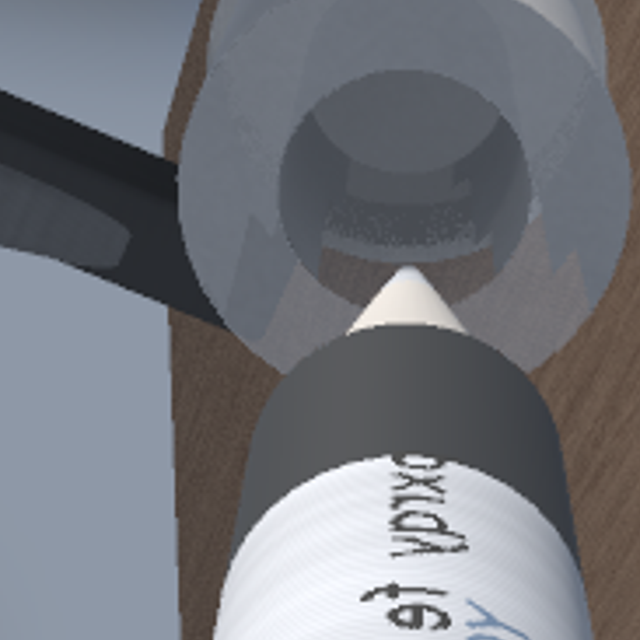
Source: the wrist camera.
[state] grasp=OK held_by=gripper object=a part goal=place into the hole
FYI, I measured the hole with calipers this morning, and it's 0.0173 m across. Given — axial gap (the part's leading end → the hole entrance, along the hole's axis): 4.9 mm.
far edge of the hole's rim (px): (402, 313)
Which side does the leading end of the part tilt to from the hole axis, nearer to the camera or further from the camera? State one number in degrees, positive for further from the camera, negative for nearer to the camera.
0
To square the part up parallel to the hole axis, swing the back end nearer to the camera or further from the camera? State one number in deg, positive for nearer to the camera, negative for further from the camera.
0
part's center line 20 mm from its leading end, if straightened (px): (407, 391)
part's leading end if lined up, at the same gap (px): (403, 214)
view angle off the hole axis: 17°
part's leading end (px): (408, 277)
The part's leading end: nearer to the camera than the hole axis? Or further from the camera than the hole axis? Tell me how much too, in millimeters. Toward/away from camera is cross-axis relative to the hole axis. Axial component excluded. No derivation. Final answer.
4.3 mm further
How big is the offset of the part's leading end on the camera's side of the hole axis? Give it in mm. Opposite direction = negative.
-4.3
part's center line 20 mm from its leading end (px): (407, 391)
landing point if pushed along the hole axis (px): (408, 254)
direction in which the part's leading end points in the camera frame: [0.00, -0.17, 0.98]
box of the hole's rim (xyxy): [277, 69, 531, 313]
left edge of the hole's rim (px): (277, 190)
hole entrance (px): (404, 192)
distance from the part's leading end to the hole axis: 4.3 mm
